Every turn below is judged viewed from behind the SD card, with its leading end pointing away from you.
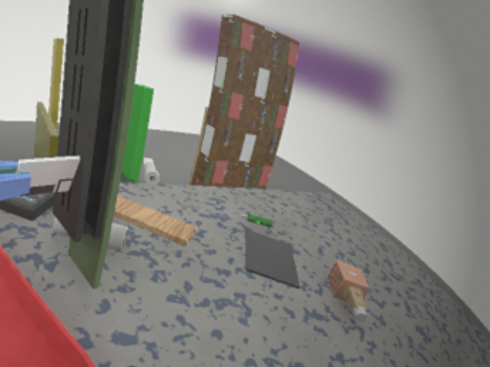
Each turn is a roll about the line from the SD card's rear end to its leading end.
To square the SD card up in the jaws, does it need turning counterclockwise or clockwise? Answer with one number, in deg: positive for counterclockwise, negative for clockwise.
9
